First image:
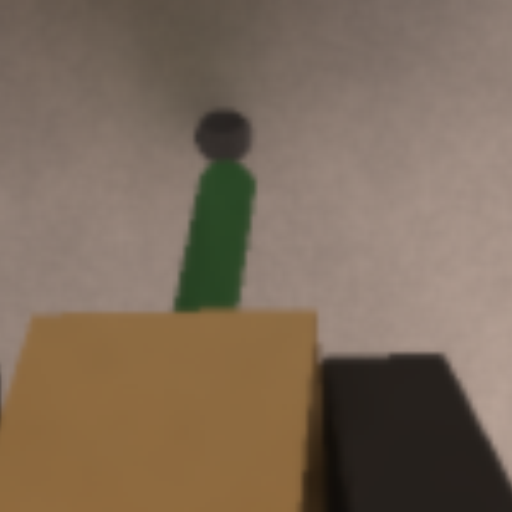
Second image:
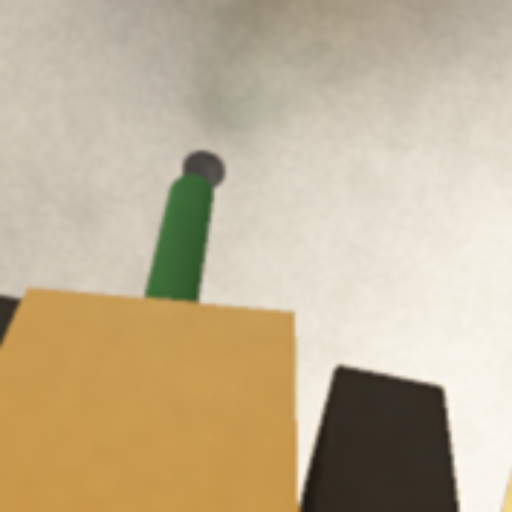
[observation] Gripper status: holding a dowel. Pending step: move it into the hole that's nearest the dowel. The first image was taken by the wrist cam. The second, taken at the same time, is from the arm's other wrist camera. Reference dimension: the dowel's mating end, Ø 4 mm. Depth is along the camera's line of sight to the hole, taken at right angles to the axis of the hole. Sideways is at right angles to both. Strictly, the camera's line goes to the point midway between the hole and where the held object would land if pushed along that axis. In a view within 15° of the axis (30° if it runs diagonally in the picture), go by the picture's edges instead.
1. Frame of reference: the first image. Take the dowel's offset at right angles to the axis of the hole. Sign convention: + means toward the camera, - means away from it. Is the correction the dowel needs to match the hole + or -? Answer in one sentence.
The correction is +.
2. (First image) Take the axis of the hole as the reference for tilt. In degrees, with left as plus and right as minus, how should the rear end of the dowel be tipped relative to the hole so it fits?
-6.7°
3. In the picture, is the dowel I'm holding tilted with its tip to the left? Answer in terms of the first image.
No
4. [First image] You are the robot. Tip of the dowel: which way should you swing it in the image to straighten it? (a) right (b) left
b
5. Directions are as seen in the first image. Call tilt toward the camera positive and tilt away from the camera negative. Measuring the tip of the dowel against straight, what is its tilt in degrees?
+4.4°
